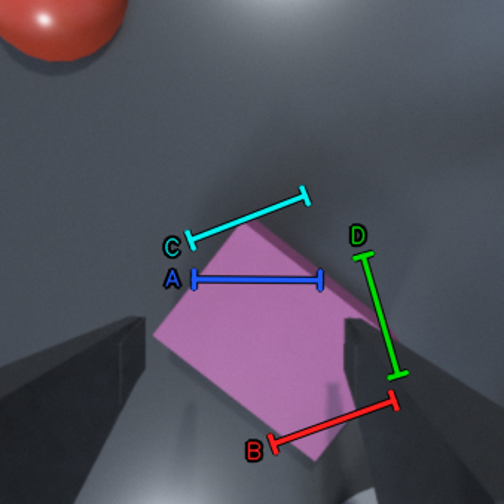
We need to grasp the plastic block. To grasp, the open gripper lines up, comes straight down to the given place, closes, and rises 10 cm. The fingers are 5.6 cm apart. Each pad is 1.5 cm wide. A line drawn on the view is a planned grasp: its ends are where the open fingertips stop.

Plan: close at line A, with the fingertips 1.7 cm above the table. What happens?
A finger hits the plastic block on the way in.
